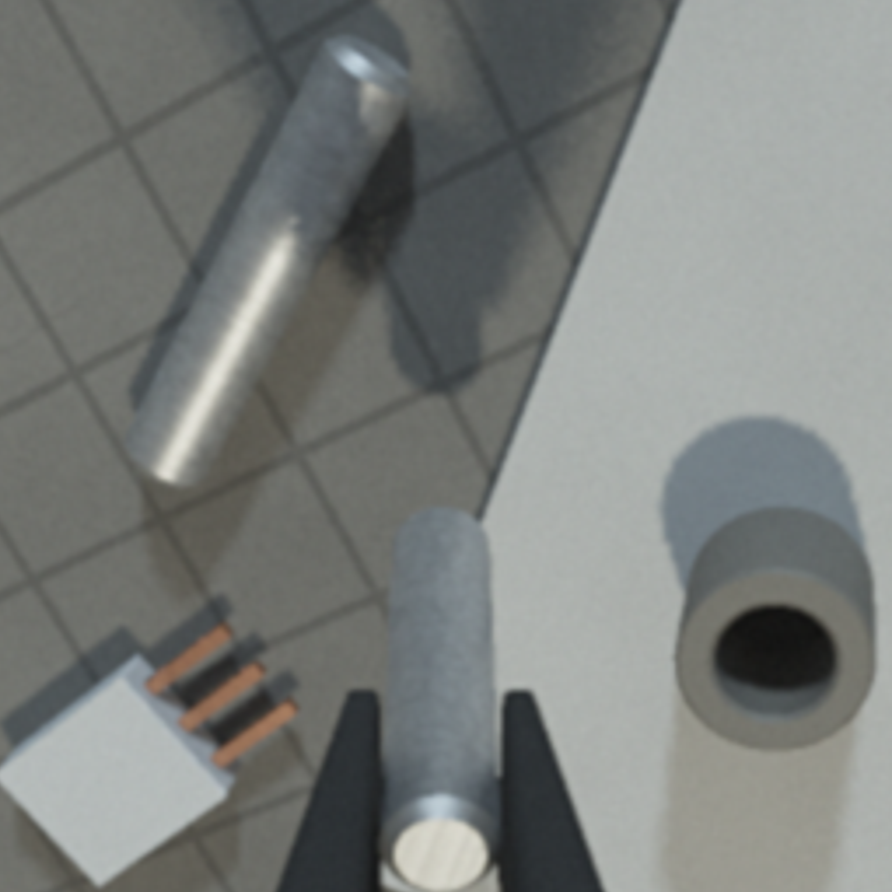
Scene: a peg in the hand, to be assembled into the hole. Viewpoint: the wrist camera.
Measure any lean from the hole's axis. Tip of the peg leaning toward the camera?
Yes
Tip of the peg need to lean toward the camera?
No
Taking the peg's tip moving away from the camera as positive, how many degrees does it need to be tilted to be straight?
6°
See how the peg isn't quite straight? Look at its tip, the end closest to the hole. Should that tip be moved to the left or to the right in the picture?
Right
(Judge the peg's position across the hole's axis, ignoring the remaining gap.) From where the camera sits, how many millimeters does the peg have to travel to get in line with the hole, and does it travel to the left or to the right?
30.5 mm, to the right
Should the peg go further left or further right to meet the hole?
right
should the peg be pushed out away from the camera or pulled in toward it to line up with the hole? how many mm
pushed out away from the camera, 3.1 mm
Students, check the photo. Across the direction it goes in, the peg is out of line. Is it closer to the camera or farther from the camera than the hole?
Closer
